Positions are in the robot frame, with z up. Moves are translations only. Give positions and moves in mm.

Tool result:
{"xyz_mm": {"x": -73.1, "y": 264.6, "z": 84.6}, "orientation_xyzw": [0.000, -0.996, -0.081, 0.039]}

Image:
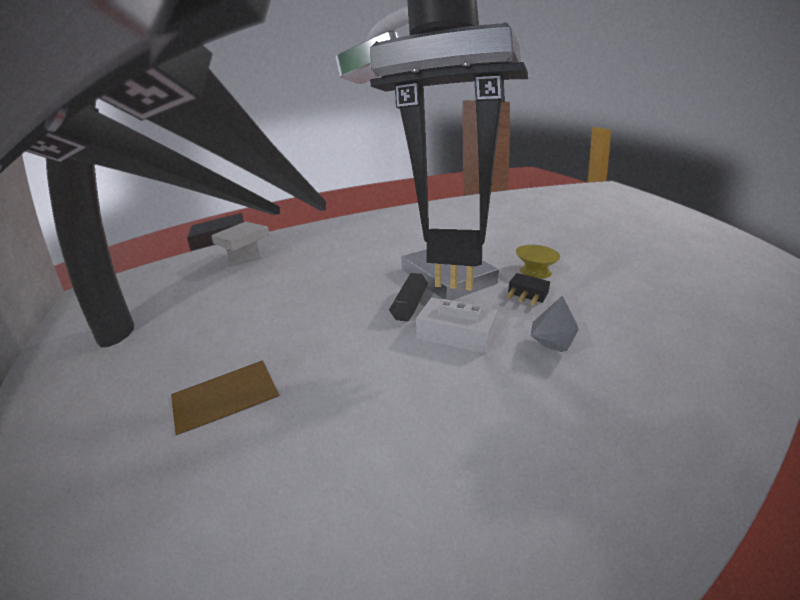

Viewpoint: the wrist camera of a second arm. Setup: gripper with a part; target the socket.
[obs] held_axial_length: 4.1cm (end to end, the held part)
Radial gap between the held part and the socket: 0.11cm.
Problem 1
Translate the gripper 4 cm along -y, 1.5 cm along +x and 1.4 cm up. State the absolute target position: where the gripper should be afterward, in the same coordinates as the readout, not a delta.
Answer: {"x": -58.1, "y": 224.6, "z": 98.6}

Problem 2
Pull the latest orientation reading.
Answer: [0.000, -0.996, -0.081, 0.039]
